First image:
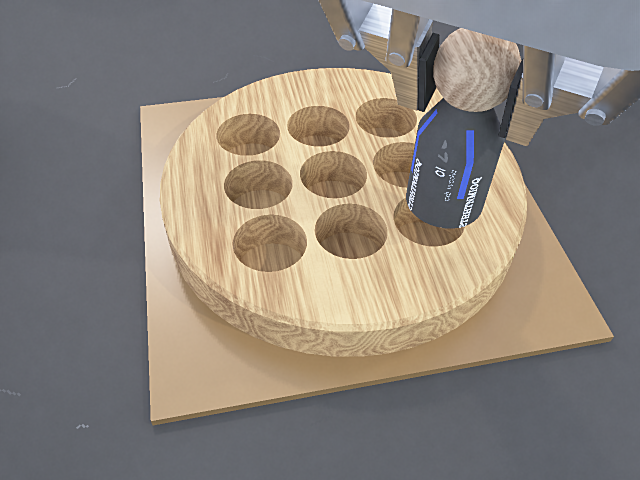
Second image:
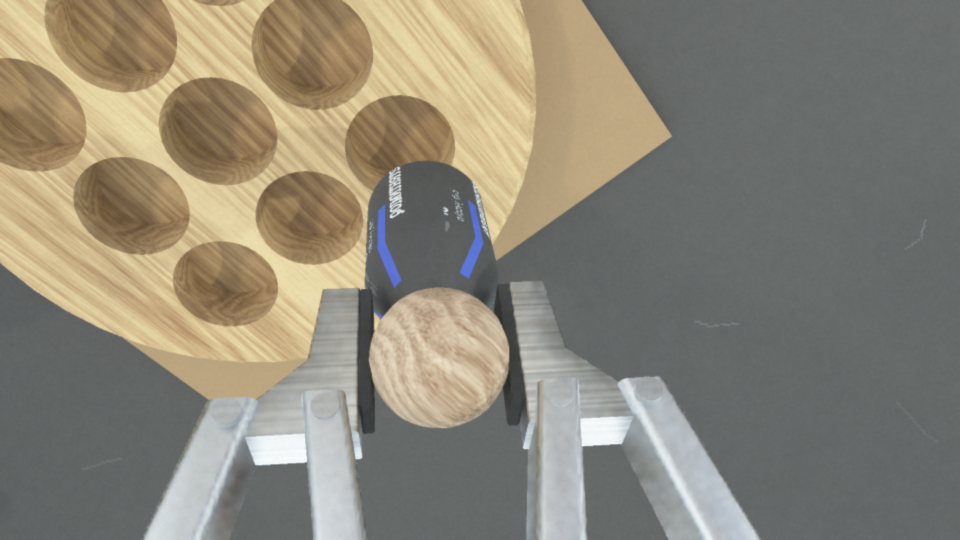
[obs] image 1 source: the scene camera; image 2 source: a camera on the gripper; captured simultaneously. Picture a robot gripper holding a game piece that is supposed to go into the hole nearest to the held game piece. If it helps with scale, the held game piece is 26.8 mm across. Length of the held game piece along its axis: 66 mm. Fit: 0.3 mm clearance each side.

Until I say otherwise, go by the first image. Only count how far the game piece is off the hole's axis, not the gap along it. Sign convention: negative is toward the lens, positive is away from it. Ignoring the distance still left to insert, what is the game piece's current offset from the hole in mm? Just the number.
-9

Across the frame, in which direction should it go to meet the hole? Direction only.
left

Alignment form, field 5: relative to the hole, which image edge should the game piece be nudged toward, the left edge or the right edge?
Left edge

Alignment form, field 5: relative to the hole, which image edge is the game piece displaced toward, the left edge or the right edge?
Right edge
